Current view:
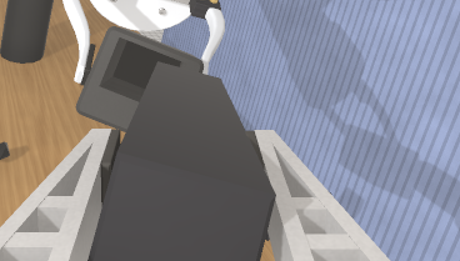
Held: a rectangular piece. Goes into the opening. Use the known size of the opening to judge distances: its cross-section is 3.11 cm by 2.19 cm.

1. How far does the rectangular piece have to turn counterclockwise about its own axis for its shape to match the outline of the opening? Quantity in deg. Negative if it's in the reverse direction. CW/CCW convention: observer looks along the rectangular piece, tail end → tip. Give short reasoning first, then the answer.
Across its tip, its midline runs from x=154, y=82 to x=212, y=98
Matched to the opening, that would run from x=155, y=79 to x=211, y=101
So it's rolled about 6° counterclockwise
So: -6

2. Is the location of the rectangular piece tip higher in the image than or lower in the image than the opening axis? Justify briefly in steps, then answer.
Tip at x=183, y=90, opening at x=143, y=74
Gap along the axis ≈ 1.1 mm
Pushed straight in, it lands at x=183, y=90
Its miss has a component of 15.5 px down in the image
Scale that way ≈ 2.43 px/mm
Offset = 15.5 / 2.43 = 6.4 mm
So: lower

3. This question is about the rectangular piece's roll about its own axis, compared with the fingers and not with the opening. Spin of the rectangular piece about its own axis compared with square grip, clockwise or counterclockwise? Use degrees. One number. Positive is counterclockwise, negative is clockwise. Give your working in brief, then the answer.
Across its tip, its midline runs from x=154, y=82 to x=212, y=98
Square in the fingers, that would run from x=153, y=90 to x=213, y=90
So it's rolled about 14° clockwise
So: -14

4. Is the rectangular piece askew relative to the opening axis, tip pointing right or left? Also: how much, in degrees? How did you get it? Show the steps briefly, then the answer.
Tip at x=183, y=90
50 mm back along its center line: x=183, y=123
If it were straight, that would be at x=190, y=109
The difference has a component of 7.3 px left
At about 3.26 px/mm, that's 7.3 / 3.26 = 2.2 mm
Its tail end leans asin(2.2 / 50) = 3° that way, so its tip points right
So: right, 3°

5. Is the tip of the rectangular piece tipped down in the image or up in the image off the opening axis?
up
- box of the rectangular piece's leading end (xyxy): [149, 63, 217, 117]
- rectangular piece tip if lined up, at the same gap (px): x=143, y=75
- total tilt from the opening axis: 5°
